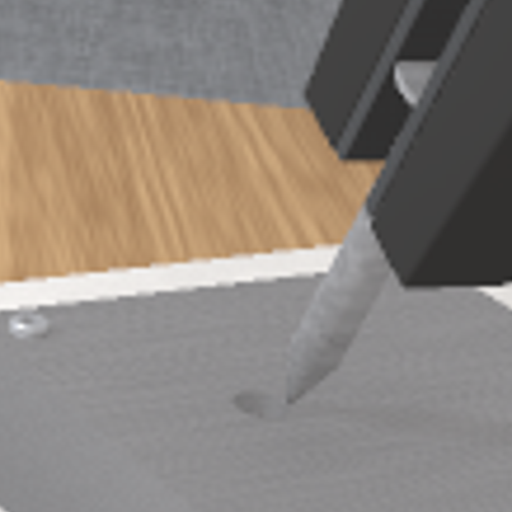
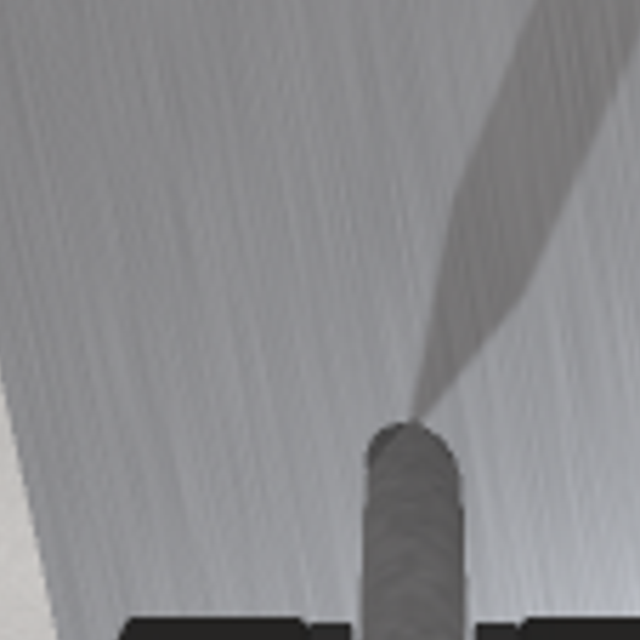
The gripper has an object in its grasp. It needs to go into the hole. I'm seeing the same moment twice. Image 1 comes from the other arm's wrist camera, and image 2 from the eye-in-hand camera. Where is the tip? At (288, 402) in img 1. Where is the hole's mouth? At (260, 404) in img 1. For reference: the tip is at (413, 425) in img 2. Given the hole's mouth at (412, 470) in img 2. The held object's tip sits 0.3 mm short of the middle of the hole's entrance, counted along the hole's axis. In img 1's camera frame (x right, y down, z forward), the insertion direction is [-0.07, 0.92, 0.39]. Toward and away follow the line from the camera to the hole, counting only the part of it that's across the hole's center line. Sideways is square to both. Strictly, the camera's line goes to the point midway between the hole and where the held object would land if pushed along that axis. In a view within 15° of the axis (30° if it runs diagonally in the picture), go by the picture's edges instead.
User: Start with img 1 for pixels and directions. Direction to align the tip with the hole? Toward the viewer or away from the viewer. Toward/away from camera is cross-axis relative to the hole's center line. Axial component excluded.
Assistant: Toward
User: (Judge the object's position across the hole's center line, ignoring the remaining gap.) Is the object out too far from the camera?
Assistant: Yes
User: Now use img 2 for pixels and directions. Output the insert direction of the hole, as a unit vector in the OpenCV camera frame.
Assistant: [0.40, -0.31, 0.86]
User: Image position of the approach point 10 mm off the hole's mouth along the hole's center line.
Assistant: (339, 544)
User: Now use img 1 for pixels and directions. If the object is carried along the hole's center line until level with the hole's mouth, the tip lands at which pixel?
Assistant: (288, 404)
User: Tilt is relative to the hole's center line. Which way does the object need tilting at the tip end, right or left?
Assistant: Right
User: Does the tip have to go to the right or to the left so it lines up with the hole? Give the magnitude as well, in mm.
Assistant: Left, 2.7 mm
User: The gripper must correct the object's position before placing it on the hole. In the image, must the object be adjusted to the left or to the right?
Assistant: To the left
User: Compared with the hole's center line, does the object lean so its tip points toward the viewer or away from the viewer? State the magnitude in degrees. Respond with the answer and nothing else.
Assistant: Away, 21°
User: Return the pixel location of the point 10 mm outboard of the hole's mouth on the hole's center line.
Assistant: (277, 318)
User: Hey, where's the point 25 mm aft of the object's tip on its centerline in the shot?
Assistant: (376, 239)
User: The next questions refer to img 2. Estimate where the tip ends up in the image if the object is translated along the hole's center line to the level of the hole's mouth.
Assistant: (415, 423)
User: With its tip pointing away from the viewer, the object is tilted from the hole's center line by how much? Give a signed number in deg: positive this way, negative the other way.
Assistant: 15
